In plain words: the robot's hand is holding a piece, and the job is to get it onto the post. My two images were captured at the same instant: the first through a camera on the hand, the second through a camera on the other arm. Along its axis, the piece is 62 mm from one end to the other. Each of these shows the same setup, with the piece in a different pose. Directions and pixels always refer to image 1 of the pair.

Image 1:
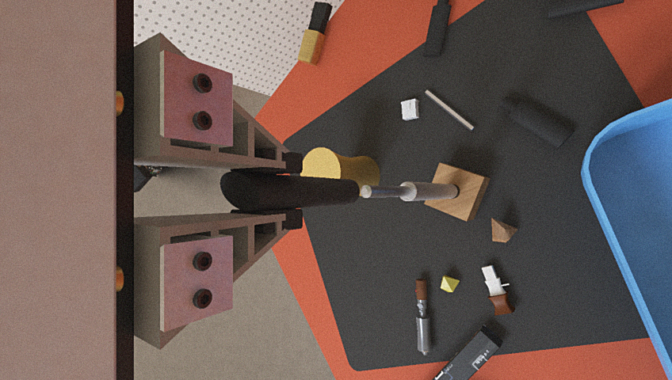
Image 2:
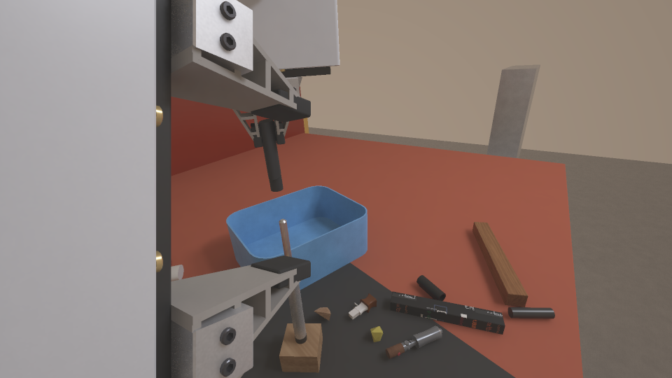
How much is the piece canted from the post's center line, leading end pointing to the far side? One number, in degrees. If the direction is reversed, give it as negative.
0
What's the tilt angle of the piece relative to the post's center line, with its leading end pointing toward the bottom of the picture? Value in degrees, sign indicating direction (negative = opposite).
0
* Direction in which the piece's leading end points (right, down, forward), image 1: [0.58, 0.01, 0.81]

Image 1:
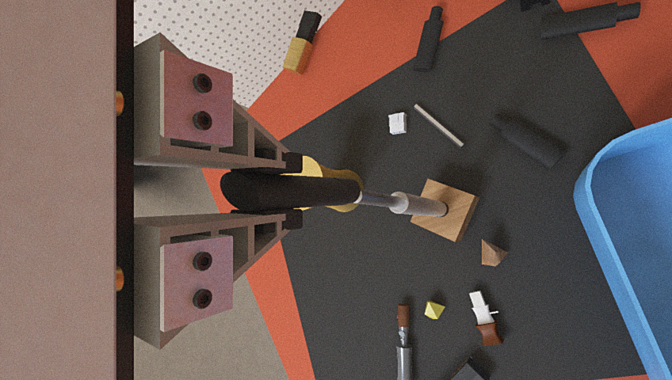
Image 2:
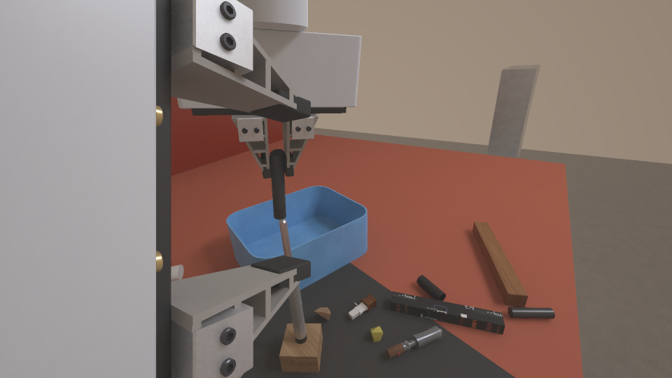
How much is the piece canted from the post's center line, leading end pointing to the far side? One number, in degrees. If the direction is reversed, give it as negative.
-3
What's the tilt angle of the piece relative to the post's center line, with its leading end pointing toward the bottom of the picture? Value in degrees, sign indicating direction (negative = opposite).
-5
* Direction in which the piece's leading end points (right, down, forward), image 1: [0.59, 0.00, 0.81]

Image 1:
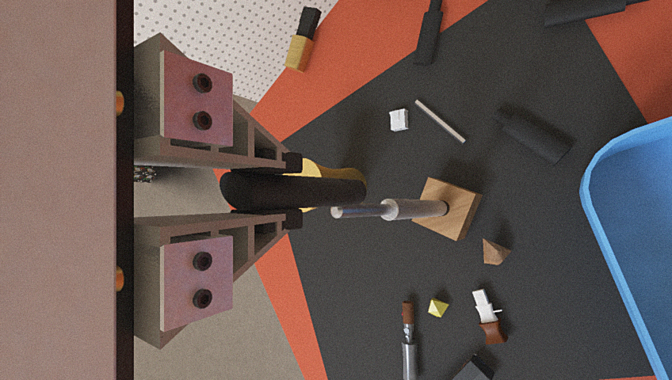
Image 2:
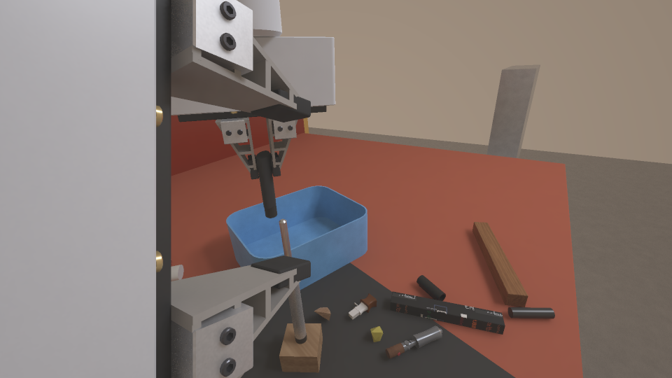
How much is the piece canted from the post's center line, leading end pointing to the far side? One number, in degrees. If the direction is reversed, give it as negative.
-5
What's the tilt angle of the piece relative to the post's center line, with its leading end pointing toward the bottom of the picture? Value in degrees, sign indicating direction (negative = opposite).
-1
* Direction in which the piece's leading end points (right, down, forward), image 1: [0.65, 0.01, 0.76]

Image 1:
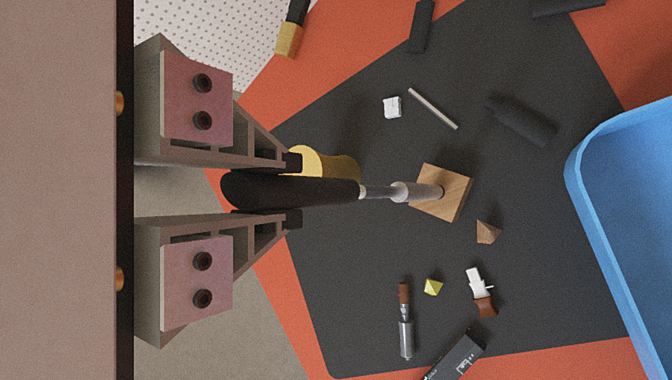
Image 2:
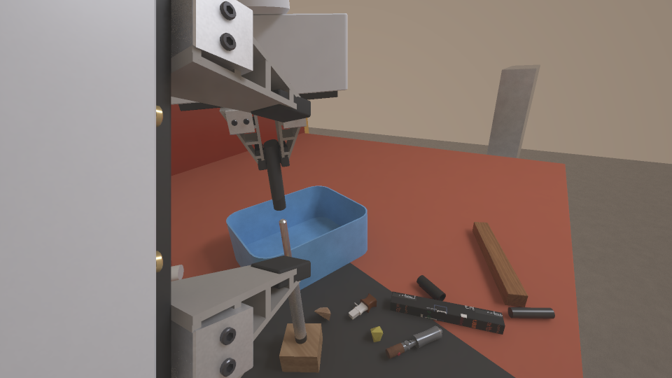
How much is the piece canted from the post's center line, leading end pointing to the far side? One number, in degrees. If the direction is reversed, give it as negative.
-5
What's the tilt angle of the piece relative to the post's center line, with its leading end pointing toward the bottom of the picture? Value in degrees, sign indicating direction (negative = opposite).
0
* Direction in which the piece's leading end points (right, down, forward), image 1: [0.59, 0.00, 0.81]
